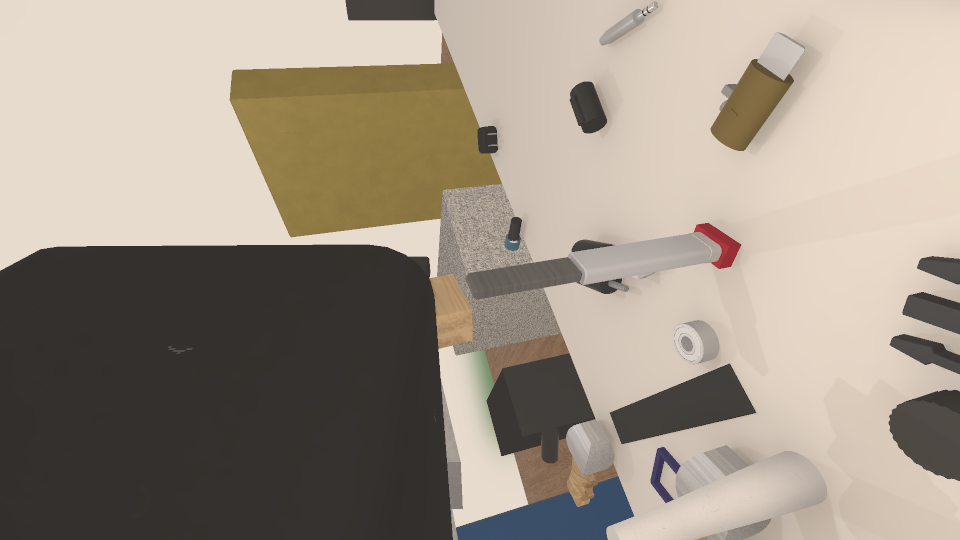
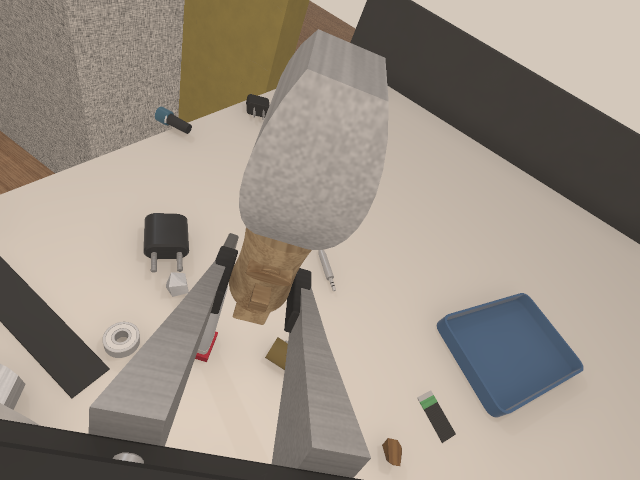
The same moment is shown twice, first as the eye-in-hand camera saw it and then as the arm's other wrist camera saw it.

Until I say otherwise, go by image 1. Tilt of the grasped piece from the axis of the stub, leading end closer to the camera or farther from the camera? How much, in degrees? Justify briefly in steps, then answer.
If it were straight, the grasped piece would be seen about 79° from end-on
It's seen about 78° from end-on
Its rear end leans 79 - 78 = 1° closer to the camera, so its leading end points farther from the camera
Final answer: 1° farther

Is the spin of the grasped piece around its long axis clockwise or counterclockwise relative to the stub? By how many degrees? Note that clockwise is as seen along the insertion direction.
4° counterclockwise

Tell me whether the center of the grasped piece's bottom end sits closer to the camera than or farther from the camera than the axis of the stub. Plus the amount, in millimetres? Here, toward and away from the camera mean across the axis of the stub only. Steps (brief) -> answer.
Image 1: leading end at [462, 305], stub at [469, 286]
Image 2: leading end at [254, 298], stub at [230, 242]
Let g be the gap along the axis, d the offset away from image 1's camera, and s the offset downward in image 1
s ≈ 6.3 mm
In image 1 it looks 3.2 mm out along the axis: 0.98 g + 0.21 d = 3.2
In image 2 it looks 14.2 mm across the axis (right is positive): -0.54 d - 0.84 s = 14.2
Solving: g = 11.0 mm, d = -36.1 mm
Final answer: 36.1 mm closer
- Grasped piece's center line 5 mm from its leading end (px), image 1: [447, 309]
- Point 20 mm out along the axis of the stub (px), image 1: [421, 294]
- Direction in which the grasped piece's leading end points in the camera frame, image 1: [0.94, -0.18, 0.27]
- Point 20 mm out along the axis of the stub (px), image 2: [237, 214]
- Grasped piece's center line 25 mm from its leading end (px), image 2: [267, 264]
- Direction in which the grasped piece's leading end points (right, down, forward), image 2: [-0.33, 0.59, 0.74]
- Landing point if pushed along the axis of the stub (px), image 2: [248, 311]
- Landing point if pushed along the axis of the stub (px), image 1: [496, 299]

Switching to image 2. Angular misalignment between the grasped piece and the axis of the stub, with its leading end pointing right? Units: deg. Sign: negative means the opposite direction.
0
